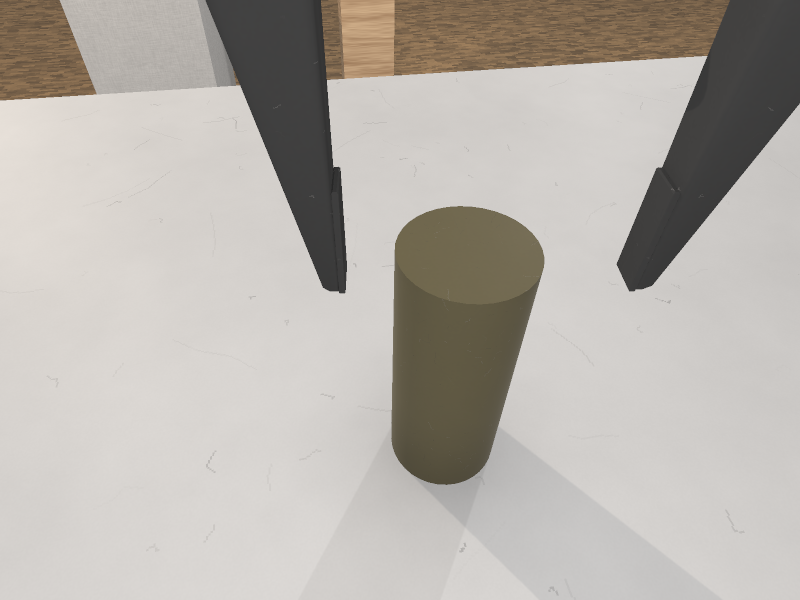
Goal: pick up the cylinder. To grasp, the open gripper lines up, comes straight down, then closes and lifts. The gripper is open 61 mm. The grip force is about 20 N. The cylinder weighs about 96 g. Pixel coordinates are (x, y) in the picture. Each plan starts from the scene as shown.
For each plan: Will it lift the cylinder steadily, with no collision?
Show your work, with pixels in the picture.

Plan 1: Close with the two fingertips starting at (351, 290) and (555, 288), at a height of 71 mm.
Way in: clear.
The fingers overlap it by 22 mm from their tips.
Width at the pads: 37 mm
Once gripped, the pads press on it about 15° from head-on.
Weight: about 96 g
Center of mass: (452, 361), 8 mm horizontally from the middle of where it's gripped
The pads can hold that.
Answer: Yes

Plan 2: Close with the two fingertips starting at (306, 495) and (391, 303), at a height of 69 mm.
Way in: a finger hits the cylinder at (396, 240).
Answer: No

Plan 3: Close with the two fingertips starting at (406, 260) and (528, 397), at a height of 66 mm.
Way in: clear.
The fingers overlap it by 27 mm from their tips.
Width at the pads: 37 mm
Once gripped, the pads press on it head-on.
Weight: about 96 g
Center of mass: (452, 361), 1 mm horizontally from the middle of where it's gripped
The pads can hold that.
Answer: Yes

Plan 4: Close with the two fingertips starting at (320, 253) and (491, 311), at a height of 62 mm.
Way in: a finger hits the cylinder at (515, 224).
Answer: No

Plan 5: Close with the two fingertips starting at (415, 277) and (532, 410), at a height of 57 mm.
Way in: clear.
The fingers overlap it by 36 mm from their tips.
Width at the pads: 37 mm
Once gripped, the pads press on it head-on.
Weight: about 96 g
Center of mass: (452, 361), 4 mm horizontally from the middle of where it's gripped
The pads can hold that.
Answer: Yes

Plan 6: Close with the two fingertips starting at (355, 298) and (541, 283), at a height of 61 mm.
Way in: clear.
The fingers overlap it by 32 mm from their tips.
They meet a corner or a slope.
That's too steep for friction to hold.
Answer: No
